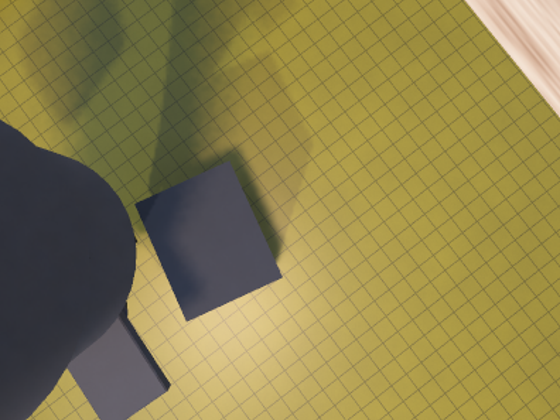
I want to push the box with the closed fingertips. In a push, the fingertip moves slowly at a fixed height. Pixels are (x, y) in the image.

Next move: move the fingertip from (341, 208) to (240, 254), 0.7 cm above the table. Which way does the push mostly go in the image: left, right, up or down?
left

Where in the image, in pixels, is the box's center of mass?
(212, 238)

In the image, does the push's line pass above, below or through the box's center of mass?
Below it

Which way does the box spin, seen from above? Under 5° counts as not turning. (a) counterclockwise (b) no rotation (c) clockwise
c
